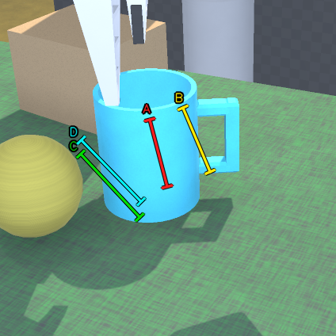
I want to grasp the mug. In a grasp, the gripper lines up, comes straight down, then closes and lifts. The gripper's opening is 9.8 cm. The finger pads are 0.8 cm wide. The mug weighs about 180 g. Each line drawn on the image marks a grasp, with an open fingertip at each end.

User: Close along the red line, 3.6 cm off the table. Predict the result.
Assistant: It's held firmly, and lifts cleanly.
